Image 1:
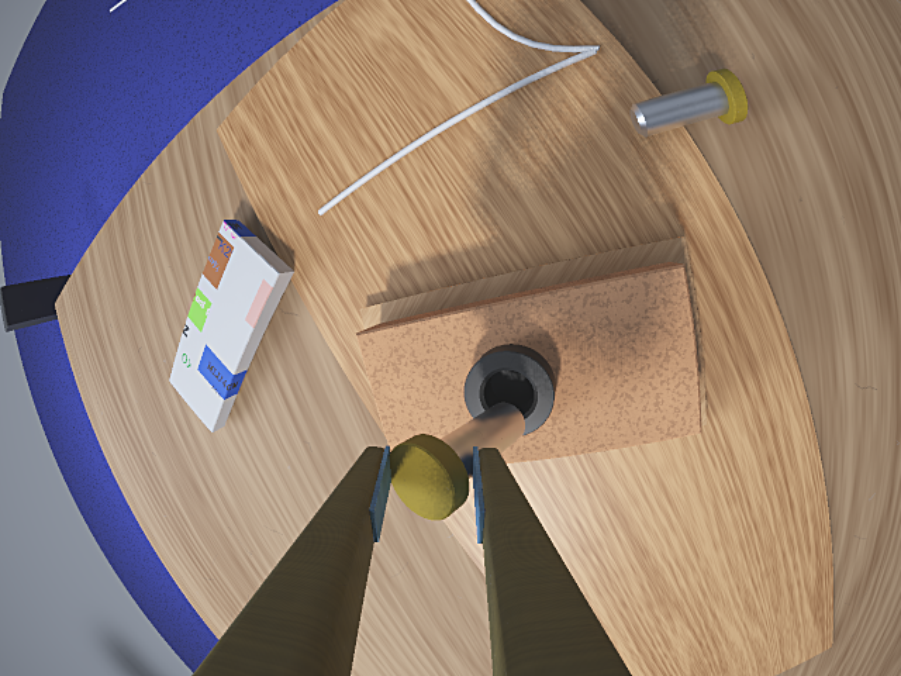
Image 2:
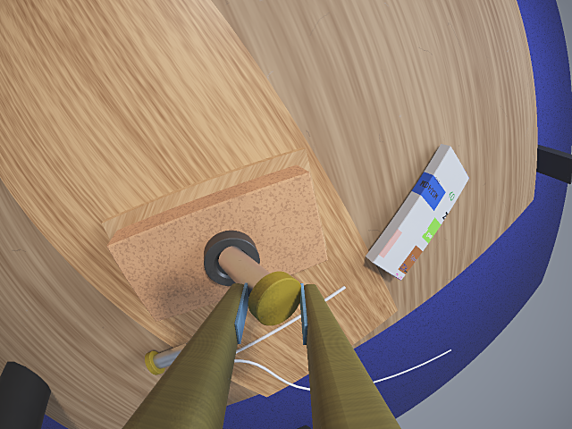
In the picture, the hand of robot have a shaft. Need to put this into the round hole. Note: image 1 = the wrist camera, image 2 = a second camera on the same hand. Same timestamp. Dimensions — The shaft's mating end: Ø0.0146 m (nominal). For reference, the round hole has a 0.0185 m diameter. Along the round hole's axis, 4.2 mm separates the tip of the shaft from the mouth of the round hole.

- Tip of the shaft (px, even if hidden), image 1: (509, 419)
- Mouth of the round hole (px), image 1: (508, 396)
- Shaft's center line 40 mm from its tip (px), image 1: (437, 470)
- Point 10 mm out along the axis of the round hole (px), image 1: (503, 406)
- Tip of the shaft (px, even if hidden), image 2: (229, 257)
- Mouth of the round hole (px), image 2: (232, 263)
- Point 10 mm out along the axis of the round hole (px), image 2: (234, 273)
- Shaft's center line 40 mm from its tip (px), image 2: (269, 293)
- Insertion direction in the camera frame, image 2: [-0.29, -0.36, 0.89]
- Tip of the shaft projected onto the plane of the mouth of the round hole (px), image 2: (228, 253)
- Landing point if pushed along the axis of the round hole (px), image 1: (511, 415)
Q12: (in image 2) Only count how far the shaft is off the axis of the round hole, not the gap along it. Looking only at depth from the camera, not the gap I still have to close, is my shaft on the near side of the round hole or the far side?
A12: It's on the near side.
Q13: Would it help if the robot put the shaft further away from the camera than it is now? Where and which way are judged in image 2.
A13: Yes
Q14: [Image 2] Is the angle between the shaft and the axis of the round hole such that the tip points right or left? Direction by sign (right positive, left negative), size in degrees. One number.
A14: -20
